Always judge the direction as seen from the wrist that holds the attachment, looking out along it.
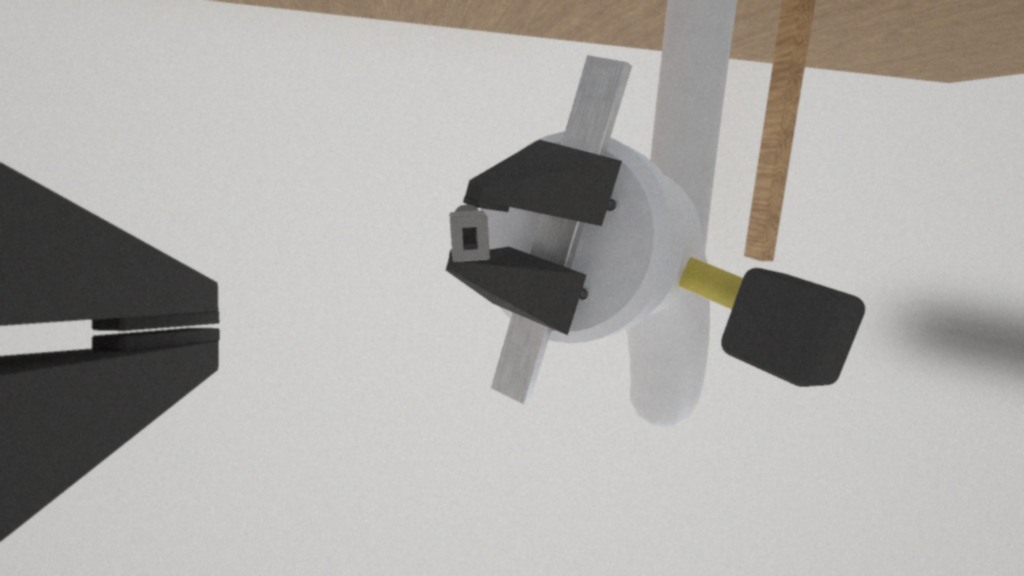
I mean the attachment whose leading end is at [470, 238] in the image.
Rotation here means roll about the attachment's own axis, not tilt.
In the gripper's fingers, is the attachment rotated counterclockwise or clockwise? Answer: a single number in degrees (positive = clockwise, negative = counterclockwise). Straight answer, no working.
18
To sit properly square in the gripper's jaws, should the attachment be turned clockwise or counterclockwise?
Counterclockwise
